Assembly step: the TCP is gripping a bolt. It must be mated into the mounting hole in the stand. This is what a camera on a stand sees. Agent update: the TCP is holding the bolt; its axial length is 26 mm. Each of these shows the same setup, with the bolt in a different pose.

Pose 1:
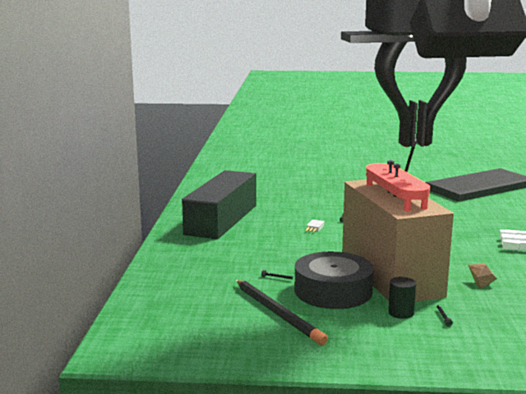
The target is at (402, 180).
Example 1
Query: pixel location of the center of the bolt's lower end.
(405, 171)
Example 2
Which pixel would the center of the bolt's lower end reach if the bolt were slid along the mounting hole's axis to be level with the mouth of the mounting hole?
(405, 182)

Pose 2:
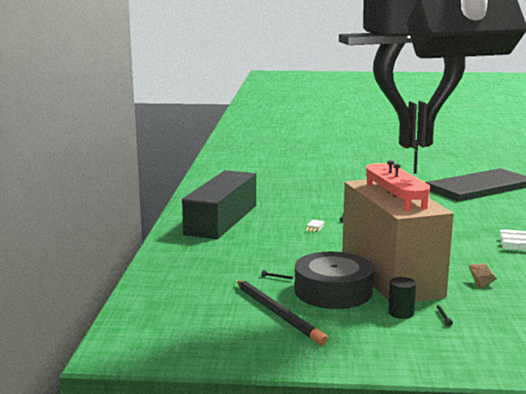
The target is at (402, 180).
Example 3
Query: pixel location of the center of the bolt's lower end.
(415, 173)
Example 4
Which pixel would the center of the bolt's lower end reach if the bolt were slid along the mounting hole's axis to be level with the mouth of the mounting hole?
(414, 179)
